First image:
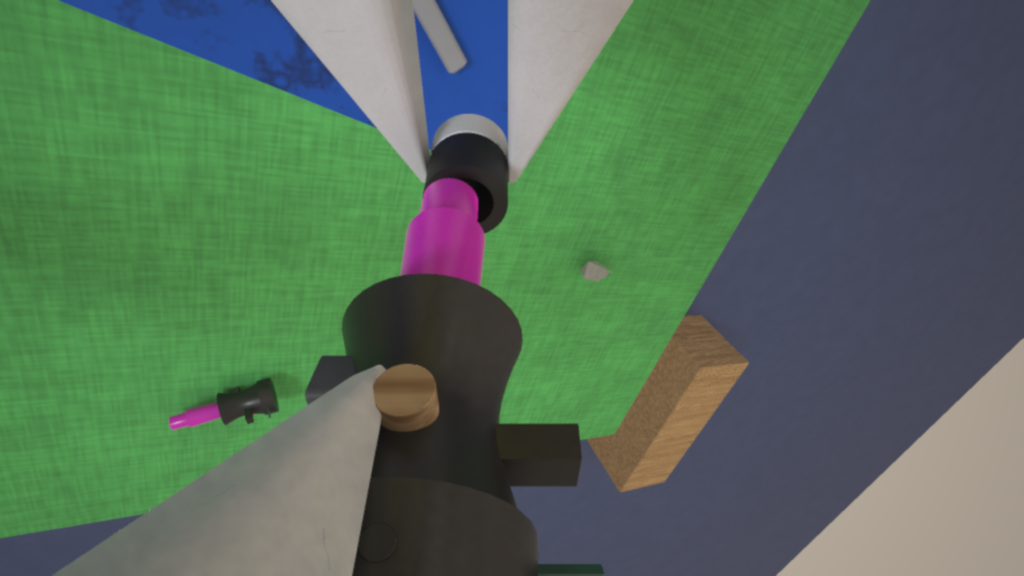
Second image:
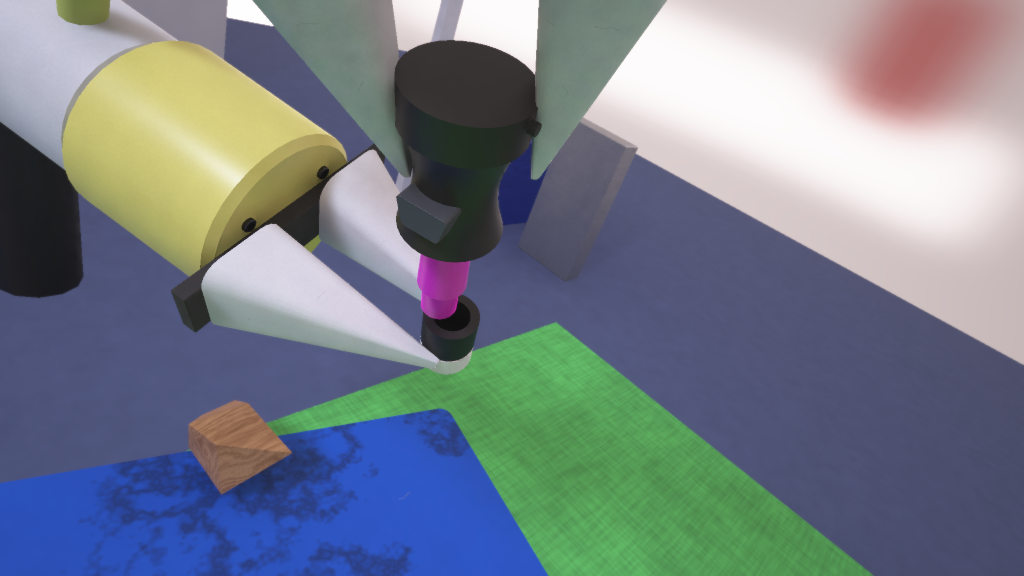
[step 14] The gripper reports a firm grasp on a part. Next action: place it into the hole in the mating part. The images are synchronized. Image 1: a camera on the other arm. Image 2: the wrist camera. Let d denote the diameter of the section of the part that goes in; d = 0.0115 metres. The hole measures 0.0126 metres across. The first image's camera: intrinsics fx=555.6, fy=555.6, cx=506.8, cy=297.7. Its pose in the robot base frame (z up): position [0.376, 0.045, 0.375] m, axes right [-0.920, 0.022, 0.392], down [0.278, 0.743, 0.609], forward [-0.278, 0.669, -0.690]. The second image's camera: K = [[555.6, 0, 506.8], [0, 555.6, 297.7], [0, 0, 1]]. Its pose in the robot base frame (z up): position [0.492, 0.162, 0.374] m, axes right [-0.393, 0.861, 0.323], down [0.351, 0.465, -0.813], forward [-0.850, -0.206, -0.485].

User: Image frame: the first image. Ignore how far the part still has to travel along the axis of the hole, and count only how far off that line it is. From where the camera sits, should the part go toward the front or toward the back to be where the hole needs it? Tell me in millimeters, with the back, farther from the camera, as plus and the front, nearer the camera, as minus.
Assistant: +3.6 mm

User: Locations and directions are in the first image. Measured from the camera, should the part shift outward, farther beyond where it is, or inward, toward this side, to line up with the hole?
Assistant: Outward

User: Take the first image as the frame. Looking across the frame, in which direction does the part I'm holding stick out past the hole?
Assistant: To the left.

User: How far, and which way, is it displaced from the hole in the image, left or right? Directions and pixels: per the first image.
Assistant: 3.1 mm left
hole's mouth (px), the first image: (465, 202)
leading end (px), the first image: (450, 200)
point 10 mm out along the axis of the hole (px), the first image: (462, 230)
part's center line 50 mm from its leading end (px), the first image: (425, 399)
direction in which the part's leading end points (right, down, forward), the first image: [0.00, -0.70, 0.71]
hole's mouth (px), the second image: (451, 315)
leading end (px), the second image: (438, 305)
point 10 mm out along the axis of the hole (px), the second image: (455, 297)
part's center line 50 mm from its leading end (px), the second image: (454, 189)
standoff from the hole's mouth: 5.1 mm
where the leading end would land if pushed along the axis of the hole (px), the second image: (437, 314)
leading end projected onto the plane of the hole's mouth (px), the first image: (452, 187)
